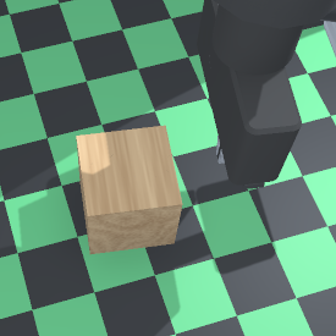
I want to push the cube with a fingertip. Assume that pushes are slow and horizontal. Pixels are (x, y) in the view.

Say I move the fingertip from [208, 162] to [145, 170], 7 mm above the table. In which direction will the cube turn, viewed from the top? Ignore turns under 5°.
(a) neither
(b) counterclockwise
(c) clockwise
b
